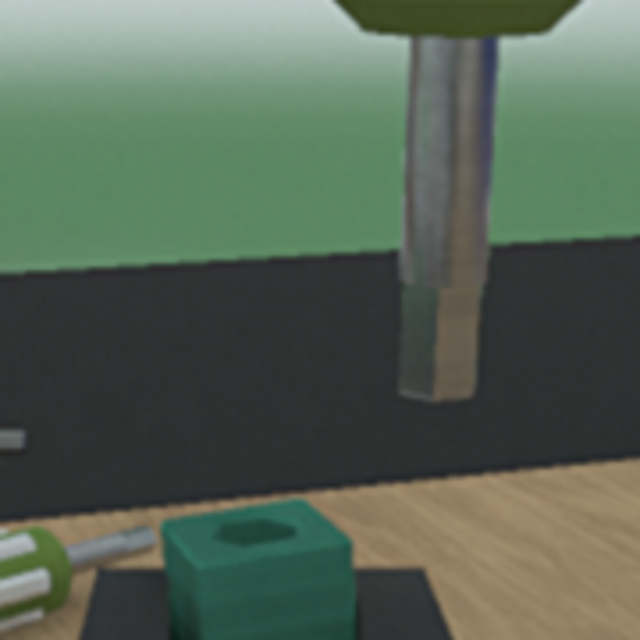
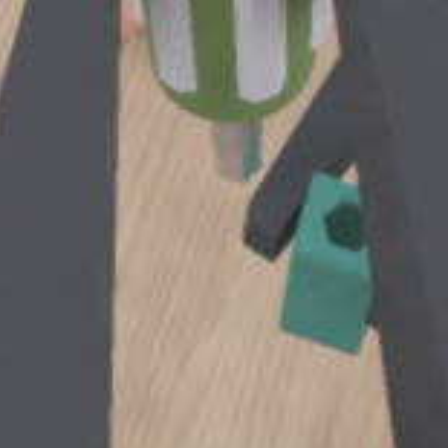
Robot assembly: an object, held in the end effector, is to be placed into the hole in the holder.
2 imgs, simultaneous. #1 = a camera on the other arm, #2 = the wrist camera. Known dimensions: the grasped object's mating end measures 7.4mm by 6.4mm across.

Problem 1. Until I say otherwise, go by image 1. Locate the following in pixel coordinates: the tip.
(437, 391)
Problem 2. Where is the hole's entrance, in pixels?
(253, 528)
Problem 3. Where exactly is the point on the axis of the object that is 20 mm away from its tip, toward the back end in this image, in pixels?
(448, 160)
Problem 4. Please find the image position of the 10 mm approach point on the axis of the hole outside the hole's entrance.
(246, 417)
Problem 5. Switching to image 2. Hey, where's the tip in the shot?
(237, 161)
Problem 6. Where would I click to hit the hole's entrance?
(348, 224)
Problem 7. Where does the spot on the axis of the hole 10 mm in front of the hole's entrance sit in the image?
(355, 200)
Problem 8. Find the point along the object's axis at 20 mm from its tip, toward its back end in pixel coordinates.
(234, 96)
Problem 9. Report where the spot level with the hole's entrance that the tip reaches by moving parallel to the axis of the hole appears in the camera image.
(235, 187)
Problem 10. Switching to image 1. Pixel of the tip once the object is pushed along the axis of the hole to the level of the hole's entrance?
(439, 497)
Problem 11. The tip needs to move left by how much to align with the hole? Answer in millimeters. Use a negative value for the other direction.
16
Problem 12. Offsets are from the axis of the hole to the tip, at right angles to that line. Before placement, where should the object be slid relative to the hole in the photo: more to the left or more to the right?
It should be slid more to the left.
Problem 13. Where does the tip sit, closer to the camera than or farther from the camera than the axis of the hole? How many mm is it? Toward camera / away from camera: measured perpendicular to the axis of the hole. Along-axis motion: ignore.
6 mm farther
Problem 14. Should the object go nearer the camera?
Yes
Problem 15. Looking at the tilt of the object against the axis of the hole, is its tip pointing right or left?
left
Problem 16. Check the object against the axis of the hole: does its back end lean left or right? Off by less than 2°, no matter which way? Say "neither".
right
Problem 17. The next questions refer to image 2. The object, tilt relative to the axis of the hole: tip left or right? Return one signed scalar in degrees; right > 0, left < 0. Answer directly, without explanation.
3
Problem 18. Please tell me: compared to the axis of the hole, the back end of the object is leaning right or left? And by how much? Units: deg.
3° left
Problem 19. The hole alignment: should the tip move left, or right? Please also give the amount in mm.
17 mm right
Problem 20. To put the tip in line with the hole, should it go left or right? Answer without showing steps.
right
